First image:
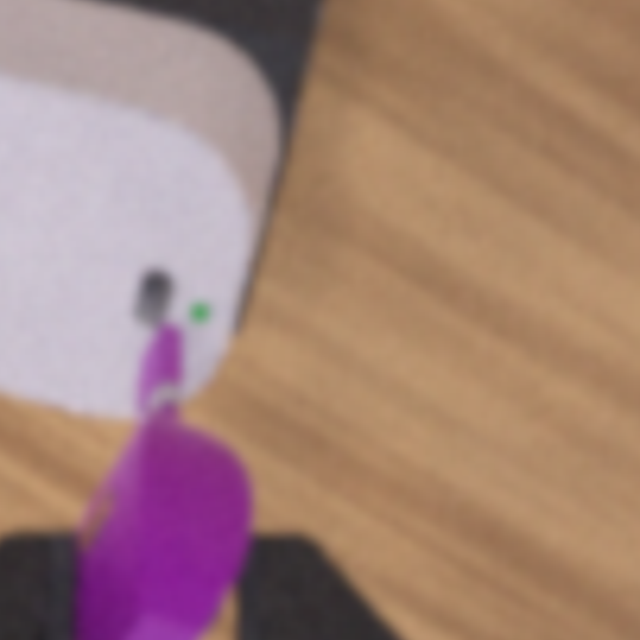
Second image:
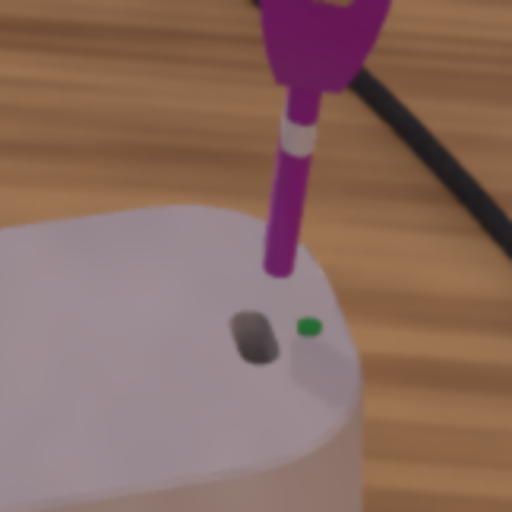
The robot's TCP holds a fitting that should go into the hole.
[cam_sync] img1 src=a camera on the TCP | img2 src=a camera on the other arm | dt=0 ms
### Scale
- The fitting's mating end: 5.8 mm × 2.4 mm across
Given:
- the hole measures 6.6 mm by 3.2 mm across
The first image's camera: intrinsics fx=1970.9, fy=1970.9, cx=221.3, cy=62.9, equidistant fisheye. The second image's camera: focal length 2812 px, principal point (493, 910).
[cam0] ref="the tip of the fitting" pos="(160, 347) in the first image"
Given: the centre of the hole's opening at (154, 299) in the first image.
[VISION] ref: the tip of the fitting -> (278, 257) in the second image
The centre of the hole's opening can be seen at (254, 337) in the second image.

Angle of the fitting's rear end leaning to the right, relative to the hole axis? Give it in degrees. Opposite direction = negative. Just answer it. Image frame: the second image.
8.2
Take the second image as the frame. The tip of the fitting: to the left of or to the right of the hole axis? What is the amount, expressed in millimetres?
2 mm right
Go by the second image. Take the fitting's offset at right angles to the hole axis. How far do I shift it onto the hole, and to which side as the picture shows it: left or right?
2 mm to the left
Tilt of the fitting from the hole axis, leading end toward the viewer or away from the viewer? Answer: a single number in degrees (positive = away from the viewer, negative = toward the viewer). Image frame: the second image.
-4.2
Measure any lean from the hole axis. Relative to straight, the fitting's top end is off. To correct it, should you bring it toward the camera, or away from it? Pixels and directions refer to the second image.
toward
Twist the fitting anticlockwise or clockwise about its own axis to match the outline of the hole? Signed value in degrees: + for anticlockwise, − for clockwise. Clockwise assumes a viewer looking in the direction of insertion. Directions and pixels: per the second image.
16.0
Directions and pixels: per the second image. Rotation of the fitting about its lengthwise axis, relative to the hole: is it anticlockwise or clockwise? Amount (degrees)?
16.0° clockwise
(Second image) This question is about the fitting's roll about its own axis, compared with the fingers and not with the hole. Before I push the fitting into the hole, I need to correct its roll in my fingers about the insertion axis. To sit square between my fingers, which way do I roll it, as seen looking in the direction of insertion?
Counterclockwise
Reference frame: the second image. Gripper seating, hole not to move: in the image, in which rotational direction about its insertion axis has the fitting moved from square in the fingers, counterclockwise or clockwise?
Clockwise
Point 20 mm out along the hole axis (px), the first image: (111, 417)
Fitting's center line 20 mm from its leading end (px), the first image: (156, 475)
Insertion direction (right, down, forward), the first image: [0.15, -0.39, 0.91]
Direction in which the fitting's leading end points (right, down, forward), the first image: [-0.01, -0.39, 0.92]
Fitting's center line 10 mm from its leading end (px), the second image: (296, 142)
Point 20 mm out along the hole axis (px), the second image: (249, 119)
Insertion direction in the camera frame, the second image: [-0.05, 0.63, 0.77]
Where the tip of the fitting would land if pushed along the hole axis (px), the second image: (279, 334)
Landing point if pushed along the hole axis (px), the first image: (174, 305)
